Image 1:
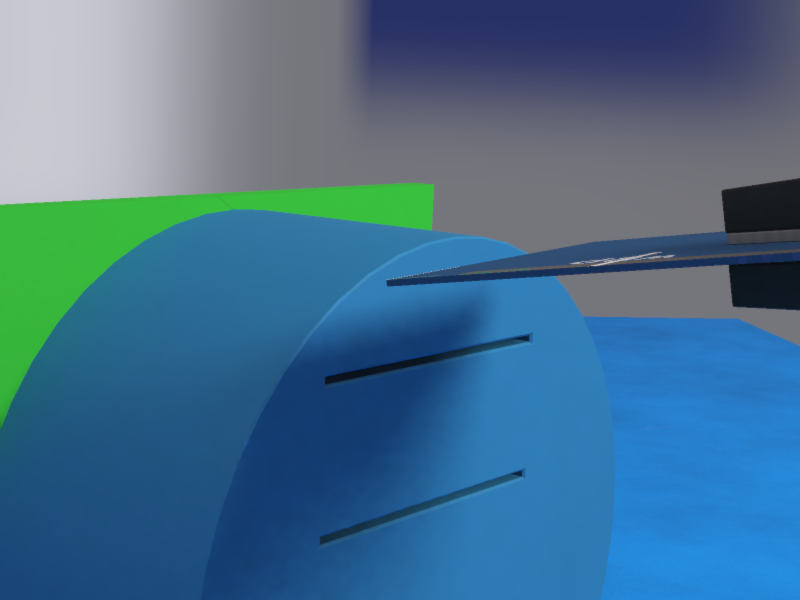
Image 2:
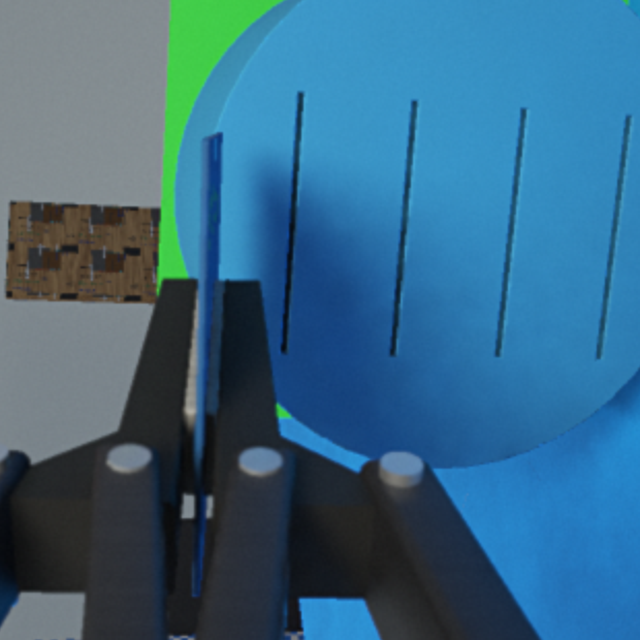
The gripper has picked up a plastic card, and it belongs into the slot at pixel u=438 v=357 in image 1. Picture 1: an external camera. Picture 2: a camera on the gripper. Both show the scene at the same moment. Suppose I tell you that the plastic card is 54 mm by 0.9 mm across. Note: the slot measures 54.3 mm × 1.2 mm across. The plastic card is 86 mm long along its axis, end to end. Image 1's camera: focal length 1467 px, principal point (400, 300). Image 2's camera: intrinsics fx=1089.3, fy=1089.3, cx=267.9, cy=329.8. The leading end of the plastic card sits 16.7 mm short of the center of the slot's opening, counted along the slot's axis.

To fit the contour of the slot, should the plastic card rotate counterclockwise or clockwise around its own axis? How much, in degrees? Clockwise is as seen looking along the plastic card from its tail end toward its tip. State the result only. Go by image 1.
clockwise, 2 deg
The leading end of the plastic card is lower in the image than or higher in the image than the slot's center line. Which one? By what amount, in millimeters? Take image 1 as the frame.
higher, 16.1 mm
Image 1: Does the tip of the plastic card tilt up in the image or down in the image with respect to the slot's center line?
down
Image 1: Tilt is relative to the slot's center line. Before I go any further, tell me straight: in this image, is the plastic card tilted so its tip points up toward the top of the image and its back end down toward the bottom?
No
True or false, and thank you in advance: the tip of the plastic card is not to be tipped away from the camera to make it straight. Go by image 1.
True
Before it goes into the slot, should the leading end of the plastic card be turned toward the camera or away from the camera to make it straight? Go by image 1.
toward
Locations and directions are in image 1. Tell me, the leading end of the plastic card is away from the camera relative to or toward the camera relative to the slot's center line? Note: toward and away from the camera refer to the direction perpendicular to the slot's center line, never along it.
toward
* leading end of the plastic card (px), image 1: (499, 262)
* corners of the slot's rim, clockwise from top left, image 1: (332, 376), (528, 335), (527, 342), (331, 384)
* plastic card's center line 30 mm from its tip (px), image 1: (682, 248)
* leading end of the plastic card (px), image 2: (216, 274)
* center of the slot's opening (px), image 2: (292, 225)
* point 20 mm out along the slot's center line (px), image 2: (315, 237)
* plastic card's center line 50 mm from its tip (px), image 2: (209, 321)
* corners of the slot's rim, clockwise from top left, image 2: (298, 98), (304, 99), (286, 347), (281, 347)
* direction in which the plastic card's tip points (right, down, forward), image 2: [-0.02, -0.19, 0.98]
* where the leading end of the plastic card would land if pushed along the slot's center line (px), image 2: (204, 262)
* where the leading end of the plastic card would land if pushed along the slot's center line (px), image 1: (410, 250)
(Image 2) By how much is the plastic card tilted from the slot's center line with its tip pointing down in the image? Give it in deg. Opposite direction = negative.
1
